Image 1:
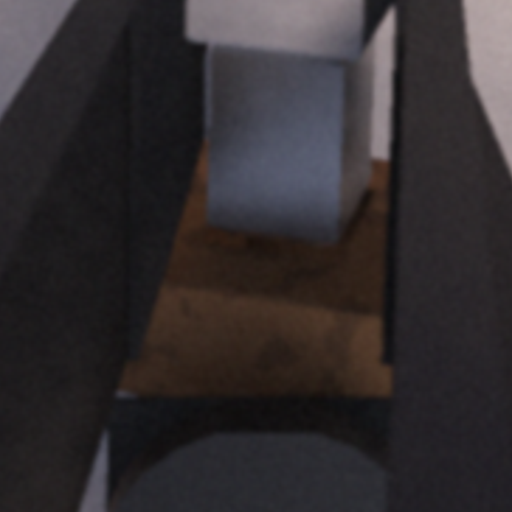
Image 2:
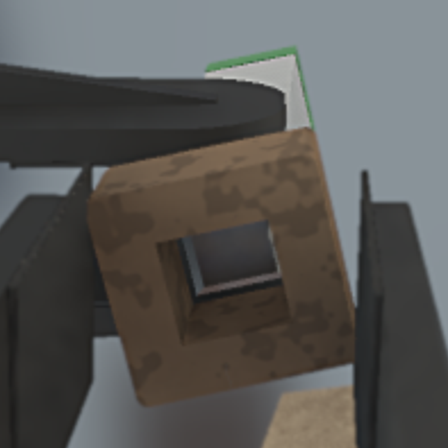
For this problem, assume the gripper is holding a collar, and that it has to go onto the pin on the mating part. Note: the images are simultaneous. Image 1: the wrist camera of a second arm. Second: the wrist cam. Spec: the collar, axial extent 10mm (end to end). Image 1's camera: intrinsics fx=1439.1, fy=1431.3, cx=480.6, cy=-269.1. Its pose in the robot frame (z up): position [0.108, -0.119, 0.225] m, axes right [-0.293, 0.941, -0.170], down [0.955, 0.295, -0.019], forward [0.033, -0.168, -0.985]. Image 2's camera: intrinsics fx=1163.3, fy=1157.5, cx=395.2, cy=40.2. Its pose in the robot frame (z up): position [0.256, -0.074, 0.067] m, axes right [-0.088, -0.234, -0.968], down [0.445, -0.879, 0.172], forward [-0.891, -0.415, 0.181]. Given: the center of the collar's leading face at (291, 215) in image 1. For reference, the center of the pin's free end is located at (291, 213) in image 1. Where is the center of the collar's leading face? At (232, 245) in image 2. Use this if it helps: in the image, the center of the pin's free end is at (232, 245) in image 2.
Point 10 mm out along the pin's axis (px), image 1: (288, 322)
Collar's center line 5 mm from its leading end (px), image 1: (289, 270)
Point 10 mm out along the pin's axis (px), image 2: (224, 283)
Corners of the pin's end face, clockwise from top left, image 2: (186, 218), (261, 202), (277, 272), (204, 287)
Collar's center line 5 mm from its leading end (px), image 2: (228, 264)
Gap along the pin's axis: 0.02 cm
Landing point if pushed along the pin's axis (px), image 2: (232, 245)
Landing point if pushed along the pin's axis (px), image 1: (291, 213)

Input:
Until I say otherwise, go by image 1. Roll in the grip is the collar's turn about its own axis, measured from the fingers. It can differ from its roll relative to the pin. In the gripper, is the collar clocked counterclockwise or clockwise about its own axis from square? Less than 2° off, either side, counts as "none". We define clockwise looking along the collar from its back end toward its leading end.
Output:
Counterclockwise

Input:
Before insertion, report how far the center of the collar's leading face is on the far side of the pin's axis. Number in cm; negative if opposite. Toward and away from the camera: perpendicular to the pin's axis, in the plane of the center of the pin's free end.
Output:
0.00

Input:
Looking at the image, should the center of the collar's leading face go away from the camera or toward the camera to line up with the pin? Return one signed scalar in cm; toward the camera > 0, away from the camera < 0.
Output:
0.00

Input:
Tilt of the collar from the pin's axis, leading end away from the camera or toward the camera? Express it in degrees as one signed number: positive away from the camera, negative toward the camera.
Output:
0
